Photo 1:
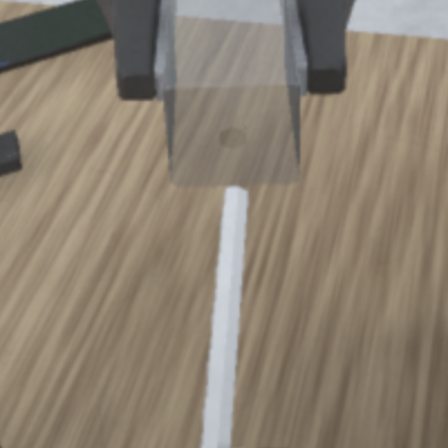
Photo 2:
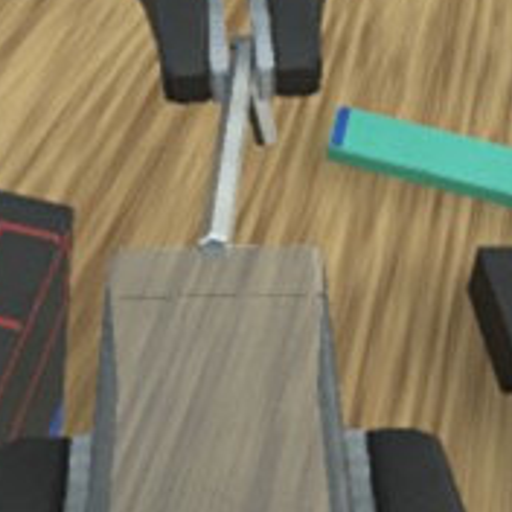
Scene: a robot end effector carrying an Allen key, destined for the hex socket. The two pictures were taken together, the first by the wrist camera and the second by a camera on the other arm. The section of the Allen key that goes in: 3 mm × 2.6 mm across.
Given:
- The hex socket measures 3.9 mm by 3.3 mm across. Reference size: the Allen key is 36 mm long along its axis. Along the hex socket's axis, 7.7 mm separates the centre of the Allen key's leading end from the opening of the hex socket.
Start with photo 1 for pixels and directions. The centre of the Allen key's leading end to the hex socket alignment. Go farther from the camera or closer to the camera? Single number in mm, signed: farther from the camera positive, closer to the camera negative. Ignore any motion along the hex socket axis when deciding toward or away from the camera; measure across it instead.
-1.3
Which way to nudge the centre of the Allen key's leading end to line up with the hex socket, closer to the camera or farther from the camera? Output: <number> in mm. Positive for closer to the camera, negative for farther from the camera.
1.3
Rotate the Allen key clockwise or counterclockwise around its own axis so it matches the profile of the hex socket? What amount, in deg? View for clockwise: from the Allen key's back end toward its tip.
Can't tell exactly from this view: probably between 3° clockwise and 24° counterclockwise. A closer look or another angle would help.
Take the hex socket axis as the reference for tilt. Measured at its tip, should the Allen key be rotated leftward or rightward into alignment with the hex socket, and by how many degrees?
Leftward, 6°
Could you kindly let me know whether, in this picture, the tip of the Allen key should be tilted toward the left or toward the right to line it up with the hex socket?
The tip should be tilted toward the left.
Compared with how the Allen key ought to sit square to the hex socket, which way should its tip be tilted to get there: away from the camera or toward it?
Away from the camera
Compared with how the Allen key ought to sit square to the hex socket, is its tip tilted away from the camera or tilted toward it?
Toward it
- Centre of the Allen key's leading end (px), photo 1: (235, 192)
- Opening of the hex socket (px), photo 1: (233, 138)
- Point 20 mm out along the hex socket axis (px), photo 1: (238, 270)
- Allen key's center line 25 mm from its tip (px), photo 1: (216, 420)
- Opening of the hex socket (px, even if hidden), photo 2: (216, 317)
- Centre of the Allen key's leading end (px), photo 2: (214, 249)
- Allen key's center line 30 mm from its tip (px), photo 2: (240, 72)
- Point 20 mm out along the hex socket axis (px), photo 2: (214, 135)
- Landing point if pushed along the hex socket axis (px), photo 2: (215, 328)
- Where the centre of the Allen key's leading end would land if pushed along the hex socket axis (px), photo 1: (234, 146)
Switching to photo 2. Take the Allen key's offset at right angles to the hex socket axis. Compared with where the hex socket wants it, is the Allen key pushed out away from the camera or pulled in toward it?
Pushed out
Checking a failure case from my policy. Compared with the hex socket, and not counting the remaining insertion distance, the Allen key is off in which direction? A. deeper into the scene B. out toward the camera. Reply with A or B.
A
